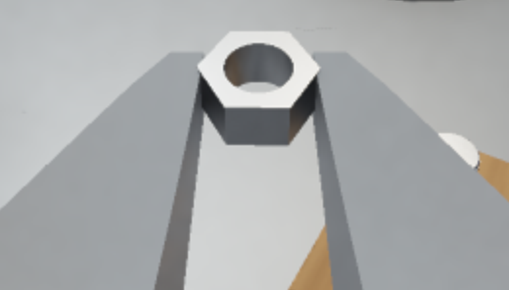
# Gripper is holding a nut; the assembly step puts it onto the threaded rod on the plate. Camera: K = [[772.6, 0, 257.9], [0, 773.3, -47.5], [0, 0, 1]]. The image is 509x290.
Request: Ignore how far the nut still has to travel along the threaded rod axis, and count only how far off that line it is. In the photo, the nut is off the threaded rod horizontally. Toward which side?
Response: The left side

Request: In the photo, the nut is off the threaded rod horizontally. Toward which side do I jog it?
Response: The right side

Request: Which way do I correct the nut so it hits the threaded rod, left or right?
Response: right

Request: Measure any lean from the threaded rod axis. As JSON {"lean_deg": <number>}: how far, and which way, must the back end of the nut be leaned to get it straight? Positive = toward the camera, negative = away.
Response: {"lean_deg": -3}

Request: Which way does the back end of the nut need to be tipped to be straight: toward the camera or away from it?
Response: The back end needs to be tipped away from the camera.

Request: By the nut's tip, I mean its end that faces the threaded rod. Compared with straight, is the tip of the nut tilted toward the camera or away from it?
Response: The tip is tilted 3° away from the camera.

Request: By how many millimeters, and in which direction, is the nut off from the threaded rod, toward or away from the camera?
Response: 7 mm toward the camera

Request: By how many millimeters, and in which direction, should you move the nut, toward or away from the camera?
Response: 7 mm away from the camera
